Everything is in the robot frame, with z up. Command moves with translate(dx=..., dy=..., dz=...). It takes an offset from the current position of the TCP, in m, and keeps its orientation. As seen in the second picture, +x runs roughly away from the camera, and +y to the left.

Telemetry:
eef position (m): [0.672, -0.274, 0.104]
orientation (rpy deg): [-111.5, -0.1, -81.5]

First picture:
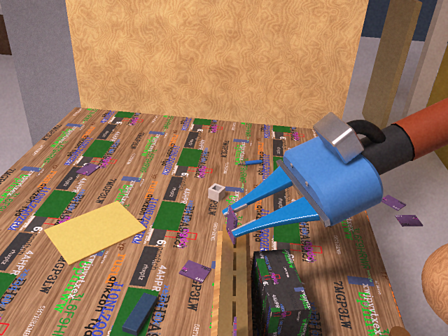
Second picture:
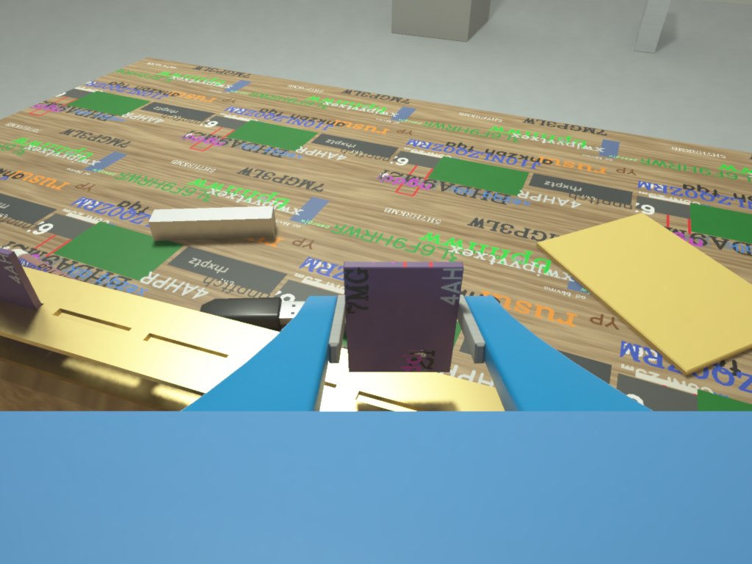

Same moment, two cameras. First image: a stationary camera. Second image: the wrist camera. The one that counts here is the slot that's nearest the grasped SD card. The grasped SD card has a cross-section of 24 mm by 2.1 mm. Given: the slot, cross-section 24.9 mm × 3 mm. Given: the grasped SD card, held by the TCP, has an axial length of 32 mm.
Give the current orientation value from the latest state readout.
[-111.5, -0.1, -81.5]
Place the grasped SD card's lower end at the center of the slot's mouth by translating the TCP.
translate(dx=-0.006, dy=-0.002, dz=-0.007)
